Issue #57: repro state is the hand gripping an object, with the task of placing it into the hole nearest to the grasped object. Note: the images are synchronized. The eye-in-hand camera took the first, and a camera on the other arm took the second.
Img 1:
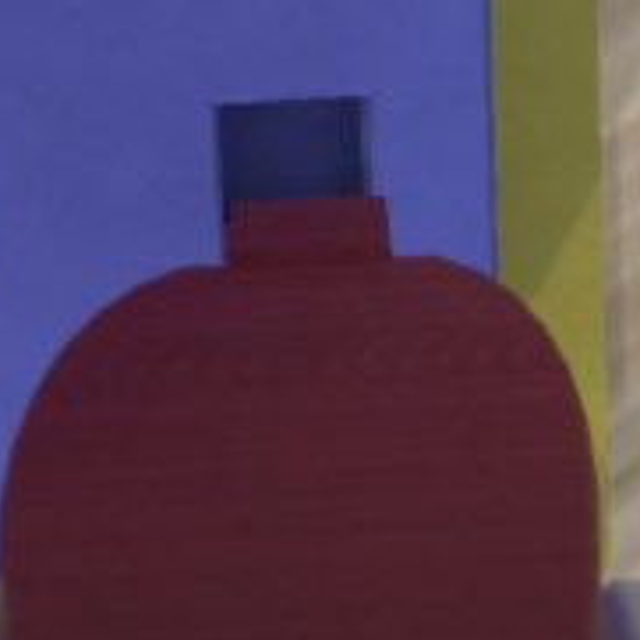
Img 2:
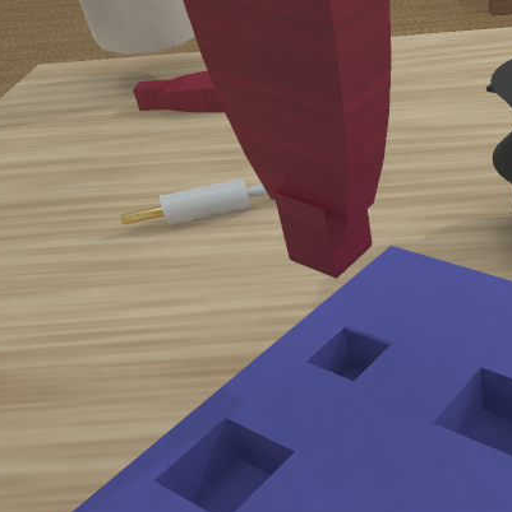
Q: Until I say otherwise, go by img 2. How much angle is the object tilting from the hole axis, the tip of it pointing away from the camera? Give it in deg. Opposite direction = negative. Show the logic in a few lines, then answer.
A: If it were straight, the object would be seen about 58° from end-on
It's seen about 53° from end-on
Its back end leans 58 - 53 = 5° nearer to the camera, so its tip points further from the camera
Answer: 5
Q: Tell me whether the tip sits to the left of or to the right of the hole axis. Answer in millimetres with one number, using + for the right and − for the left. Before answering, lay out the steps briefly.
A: Tip at (331,254), hole at (347,351)
Gap along the axis ≈ 21.5 mm
Pushed straight in, it lands at (349,351)
Its miss has a component of 2.0 px to the right
Scale that way ≈ 5.42 px/mm
Offset = 2.0 / 5.42 = 0.4 mm
Answer: 0.4
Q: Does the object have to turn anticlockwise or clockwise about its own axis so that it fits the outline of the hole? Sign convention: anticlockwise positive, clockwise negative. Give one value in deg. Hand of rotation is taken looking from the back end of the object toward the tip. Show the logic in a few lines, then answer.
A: Across its tip, its midline runs from (309,245) to (354,262)
Matched to the hole, that would run from (309,245) to (354,262)
So it's rolled about 0°
Answer: 0
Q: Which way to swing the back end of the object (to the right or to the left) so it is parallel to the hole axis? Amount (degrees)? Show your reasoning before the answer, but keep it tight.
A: Tip at (331,254)
30 mm back along its center line: (299,83)
If it were straight, that would be at (298,74)
The difference has a component of 0.0 px to the left
At about 7.21 px/mm, that's 0.0 / 7.21 = 0.0 mm
Its back end leans asin(0.0 / 30) = 0° that way
Answer: 0 deg
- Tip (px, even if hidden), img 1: (313,271)
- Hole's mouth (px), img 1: (297,175)
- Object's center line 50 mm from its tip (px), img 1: (305,564)
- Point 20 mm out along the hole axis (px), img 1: (316,260)
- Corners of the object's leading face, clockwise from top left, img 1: (237,203), (382,196), (388,338), (244,345)
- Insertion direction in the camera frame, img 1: [-0.09, -0.16, 0.98]
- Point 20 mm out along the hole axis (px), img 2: (330,261)
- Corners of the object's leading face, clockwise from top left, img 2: (292,260), (326,231), (370,247), (336,278)
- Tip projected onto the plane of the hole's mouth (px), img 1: (293,178)
